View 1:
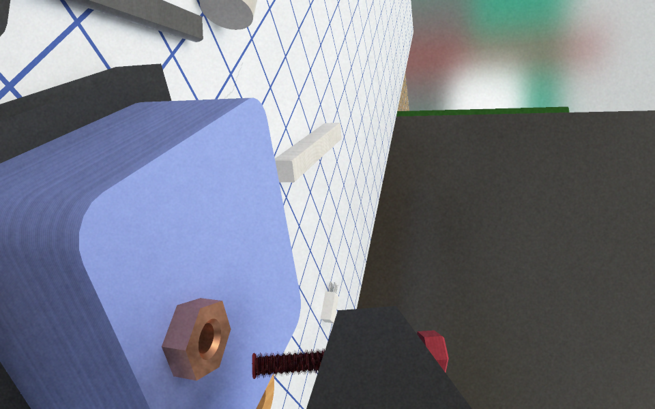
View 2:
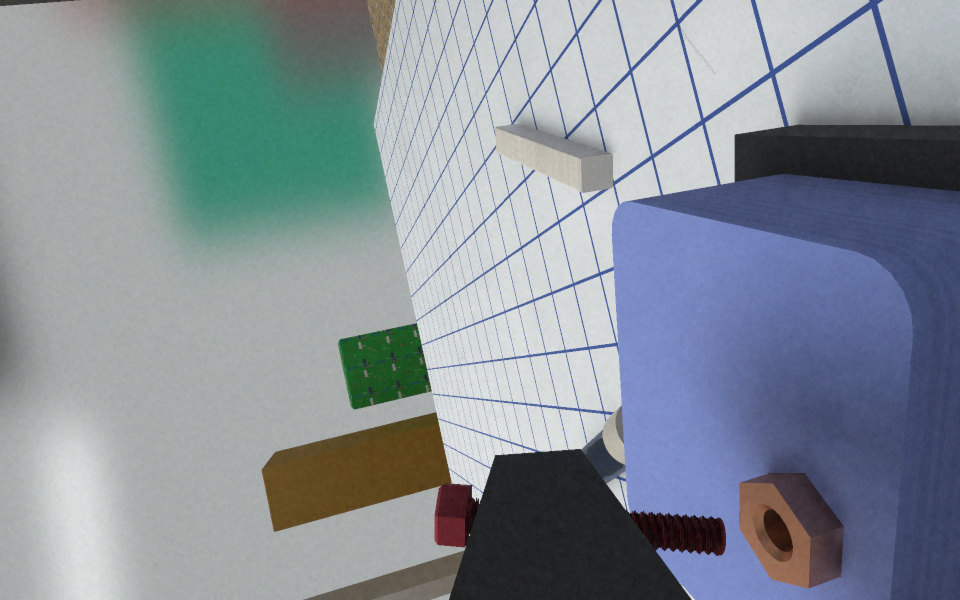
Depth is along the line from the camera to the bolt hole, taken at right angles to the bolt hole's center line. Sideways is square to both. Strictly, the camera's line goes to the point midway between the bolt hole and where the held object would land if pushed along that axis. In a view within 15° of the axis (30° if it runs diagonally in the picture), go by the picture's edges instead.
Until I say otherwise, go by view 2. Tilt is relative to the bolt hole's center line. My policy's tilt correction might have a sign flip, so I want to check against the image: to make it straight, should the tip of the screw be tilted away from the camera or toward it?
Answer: The tip should be tilted away from the camera.
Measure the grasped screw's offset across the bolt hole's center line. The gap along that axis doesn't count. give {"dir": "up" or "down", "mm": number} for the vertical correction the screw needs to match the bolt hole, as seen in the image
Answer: {"dir": "down", "mm": 1.5}
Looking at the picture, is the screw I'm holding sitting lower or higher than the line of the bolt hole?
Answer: higher
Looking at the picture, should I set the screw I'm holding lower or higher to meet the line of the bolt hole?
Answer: lower
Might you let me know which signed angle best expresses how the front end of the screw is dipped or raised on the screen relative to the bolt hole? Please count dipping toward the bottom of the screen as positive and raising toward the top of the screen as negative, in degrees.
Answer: +22°
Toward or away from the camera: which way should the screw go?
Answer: Away from the camera
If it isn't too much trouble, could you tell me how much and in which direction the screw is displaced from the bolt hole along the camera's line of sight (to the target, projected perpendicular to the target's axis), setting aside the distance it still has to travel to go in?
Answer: 3.8 mm toward the camera
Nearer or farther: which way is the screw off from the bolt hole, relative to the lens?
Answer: Nearer
